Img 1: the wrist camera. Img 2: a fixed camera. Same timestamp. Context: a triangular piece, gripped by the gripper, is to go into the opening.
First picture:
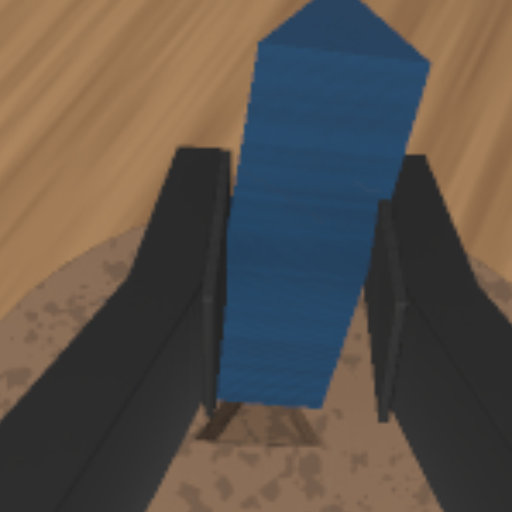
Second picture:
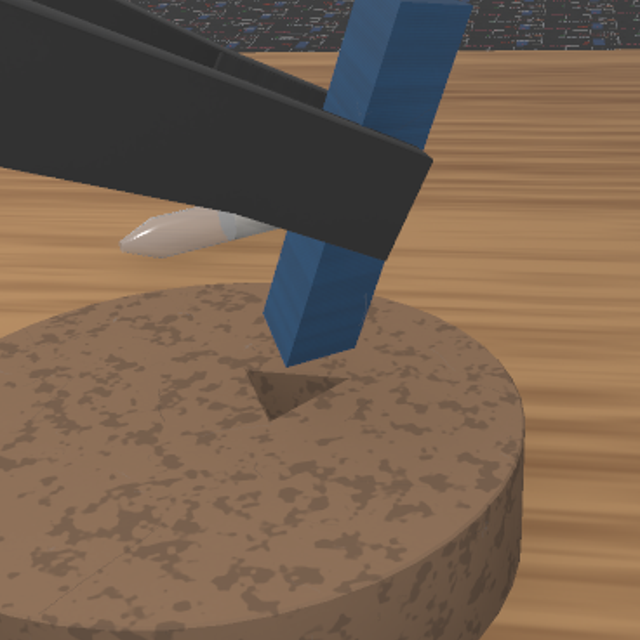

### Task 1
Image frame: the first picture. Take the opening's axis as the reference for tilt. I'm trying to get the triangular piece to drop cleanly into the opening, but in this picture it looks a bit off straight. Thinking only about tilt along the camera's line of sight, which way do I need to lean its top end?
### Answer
Toward the camera
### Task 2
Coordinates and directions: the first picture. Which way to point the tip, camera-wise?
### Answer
Away from the camera.
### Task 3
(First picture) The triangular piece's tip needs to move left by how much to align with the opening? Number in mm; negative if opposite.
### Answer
0
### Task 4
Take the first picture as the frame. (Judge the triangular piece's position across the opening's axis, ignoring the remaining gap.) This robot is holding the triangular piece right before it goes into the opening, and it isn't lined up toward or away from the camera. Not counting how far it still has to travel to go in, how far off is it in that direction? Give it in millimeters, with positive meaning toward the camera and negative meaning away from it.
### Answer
-3 mm
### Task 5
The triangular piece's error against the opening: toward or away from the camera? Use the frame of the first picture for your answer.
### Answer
Away
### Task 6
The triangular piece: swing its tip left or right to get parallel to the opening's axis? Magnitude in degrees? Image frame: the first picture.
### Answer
8° right
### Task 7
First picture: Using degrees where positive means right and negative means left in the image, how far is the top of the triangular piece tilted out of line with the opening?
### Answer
8°
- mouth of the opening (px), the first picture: [260, 408]
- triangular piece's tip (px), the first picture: [261, 376]
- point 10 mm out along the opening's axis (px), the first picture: [260, 391]
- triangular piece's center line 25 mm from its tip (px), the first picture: [286, 273]
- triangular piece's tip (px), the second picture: [301, 342]
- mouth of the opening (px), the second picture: [289, 386]
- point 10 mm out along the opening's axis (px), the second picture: [285, 338]
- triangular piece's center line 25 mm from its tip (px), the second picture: [340, 220]
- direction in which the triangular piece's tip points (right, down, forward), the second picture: [-0.28, 0.84, 0.47]
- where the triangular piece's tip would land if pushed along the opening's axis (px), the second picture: [304, 384]
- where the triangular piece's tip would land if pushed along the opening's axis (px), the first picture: [261, 392]
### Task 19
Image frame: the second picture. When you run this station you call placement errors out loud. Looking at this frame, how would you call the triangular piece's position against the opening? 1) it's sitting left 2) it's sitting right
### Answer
2
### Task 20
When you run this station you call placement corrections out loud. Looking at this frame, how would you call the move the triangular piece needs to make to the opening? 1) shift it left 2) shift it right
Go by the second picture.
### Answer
1
